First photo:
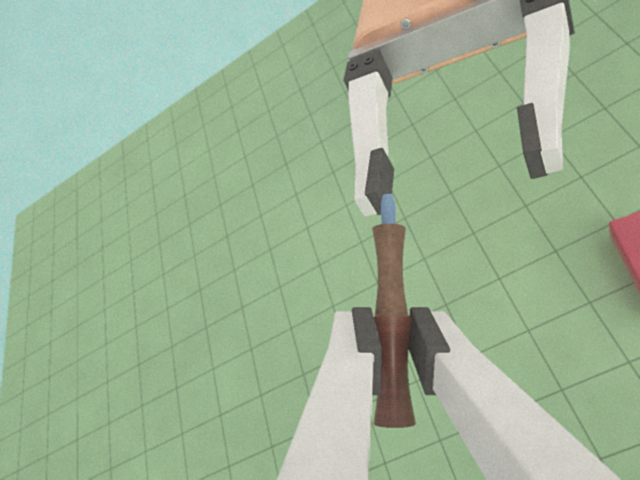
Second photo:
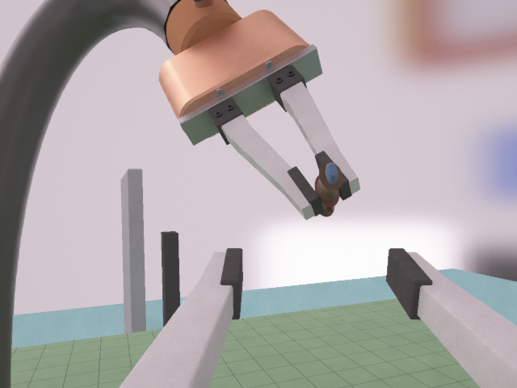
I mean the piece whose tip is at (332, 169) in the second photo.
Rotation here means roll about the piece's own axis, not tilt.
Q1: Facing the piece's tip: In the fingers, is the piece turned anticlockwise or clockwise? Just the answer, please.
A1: clockwise
